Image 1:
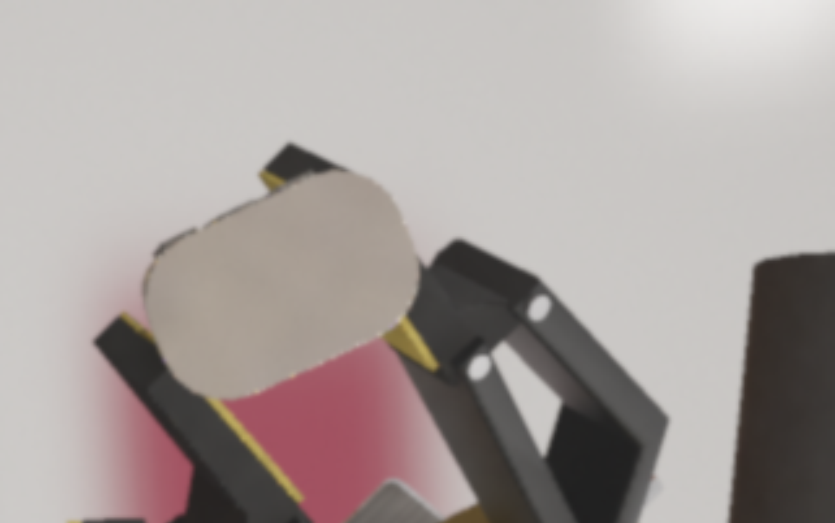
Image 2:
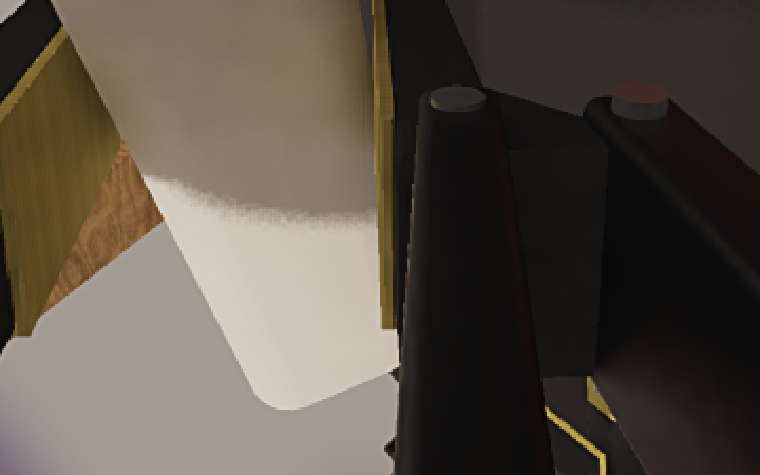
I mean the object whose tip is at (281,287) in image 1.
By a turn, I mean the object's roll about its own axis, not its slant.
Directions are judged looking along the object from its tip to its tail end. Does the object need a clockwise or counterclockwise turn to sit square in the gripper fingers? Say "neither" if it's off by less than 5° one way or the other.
Counterclockwise
